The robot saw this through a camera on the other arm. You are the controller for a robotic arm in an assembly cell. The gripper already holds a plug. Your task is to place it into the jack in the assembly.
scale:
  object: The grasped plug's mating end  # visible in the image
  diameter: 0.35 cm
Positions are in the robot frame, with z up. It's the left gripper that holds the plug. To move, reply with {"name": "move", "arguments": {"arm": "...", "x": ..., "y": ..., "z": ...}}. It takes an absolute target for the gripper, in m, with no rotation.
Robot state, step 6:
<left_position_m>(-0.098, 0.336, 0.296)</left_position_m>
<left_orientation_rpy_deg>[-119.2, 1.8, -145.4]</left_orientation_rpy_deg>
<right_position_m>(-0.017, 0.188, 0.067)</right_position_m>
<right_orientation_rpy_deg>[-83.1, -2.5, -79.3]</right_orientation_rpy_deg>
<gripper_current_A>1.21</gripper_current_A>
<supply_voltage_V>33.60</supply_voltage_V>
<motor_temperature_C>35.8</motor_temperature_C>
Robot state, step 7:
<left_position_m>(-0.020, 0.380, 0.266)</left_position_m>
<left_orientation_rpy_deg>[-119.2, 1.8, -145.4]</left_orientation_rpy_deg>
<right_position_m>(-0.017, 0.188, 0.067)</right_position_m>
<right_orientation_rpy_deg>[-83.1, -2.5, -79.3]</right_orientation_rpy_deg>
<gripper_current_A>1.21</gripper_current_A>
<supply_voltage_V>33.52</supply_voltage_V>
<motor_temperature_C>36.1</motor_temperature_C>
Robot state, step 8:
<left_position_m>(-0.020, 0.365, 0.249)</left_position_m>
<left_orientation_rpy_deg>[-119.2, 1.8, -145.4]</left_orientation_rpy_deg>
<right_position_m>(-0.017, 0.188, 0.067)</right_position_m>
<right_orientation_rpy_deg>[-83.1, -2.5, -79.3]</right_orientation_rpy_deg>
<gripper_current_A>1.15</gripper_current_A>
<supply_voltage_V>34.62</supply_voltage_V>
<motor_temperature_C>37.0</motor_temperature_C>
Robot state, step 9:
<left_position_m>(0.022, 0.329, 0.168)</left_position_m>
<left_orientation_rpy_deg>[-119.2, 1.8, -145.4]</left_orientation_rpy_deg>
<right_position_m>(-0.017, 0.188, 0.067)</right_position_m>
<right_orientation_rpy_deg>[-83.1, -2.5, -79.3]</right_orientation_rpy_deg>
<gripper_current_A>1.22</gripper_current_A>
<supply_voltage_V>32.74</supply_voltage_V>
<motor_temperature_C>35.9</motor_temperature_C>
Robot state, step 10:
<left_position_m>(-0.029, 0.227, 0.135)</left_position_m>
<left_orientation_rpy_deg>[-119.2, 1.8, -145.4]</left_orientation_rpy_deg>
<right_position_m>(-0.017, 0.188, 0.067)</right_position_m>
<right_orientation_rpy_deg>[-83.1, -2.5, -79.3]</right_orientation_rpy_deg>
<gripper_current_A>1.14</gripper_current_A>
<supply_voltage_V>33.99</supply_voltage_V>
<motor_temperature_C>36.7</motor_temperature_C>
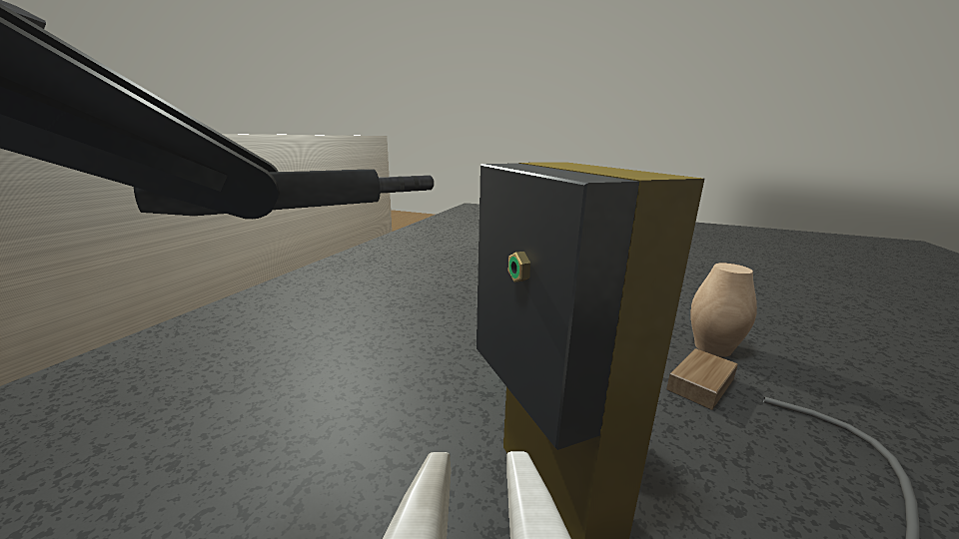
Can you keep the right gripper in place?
{"name": "move", "arguments": {"arm": "right", "x": -0.017, "y": 0.188, "z": 0.067}}
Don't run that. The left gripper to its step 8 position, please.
{"name": "move", "arguments": {"arm": "left", "x": -0.020, "y": 0.365, "z": 0.249}}
